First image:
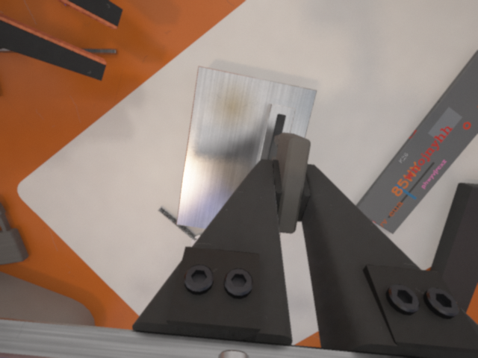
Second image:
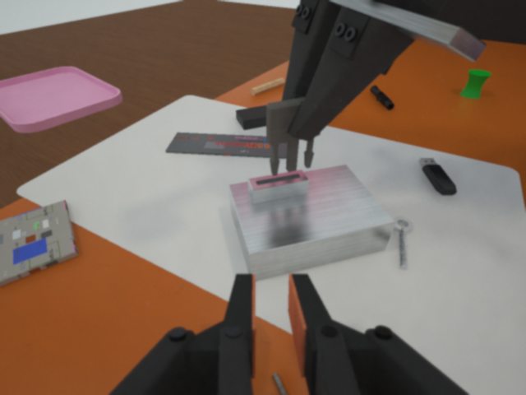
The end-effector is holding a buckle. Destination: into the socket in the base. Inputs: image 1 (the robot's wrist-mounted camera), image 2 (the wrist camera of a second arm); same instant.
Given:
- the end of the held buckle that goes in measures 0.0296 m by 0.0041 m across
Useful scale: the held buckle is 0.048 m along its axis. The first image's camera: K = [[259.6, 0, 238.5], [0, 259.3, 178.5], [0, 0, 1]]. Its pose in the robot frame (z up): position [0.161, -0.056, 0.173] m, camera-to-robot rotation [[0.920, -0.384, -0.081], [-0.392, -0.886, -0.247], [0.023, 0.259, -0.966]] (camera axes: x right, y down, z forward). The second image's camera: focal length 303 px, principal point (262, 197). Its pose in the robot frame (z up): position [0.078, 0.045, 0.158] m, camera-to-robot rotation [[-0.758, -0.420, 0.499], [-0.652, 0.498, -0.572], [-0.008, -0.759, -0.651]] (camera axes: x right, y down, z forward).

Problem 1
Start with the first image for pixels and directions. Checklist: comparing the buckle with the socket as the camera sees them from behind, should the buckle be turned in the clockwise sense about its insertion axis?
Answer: Yes
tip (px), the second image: (291, 170)
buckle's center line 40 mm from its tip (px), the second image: (295, 113)
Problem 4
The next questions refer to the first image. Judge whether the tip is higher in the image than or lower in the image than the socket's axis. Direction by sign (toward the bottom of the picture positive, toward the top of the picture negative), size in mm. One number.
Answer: +9.0
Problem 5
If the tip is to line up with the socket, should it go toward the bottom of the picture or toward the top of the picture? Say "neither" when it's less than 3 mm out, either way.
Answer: up
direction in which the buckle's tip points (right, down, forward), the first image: [0.01, -0.25, 0.97]
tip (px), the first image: (275, 162)
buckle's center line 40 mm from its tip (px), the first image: (289, 182)
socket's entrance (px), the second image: (278, 179)
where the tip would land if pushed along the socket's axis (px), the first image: (273, 160)
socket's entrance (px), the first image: (275, 143)
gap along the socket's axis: 4.8 mm
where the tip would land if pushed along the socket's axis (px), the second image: (290, 176)
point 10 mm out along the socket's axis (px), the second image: (278, 166)
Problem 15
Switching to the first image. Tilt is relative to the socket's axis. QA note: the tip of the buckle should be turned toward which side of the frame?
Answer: Left
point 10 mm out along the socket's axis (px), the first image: (278, 146)
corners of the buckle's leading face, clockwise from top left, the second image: (270, 172), (308, 164), (310, 167), (273, 176)
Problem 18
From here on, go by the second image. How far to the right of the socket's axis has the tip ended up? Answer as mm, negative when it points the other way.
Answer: +8.0
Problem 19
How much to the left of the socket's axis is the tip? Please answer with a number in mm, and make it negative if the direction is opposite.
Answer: -8.0
